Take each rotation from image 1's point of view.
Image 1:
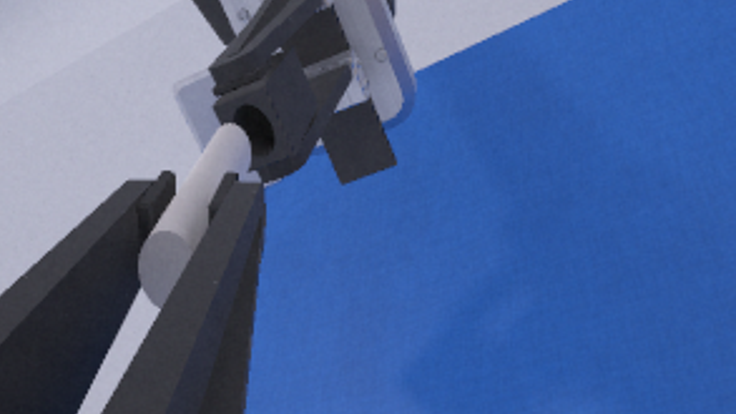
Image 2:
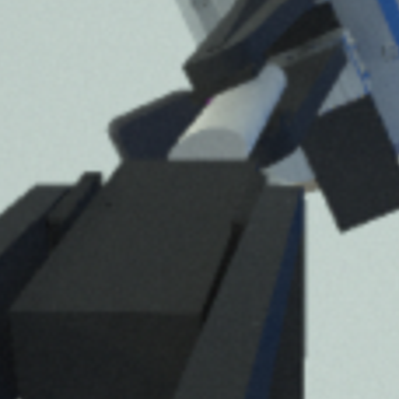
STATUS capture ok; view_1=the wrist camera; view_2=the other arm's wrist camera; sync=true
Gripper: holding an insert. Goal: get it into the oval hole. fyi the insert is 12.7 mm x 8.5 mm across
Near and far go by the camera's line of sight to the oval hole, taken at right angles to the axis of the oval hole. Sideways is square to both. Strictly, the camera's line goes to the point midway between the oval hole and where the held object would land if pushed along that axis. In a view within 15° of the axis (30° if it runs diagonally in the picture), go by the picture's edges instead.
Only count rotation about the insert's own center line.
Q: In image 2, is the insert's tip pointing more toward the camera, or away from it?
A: Toward
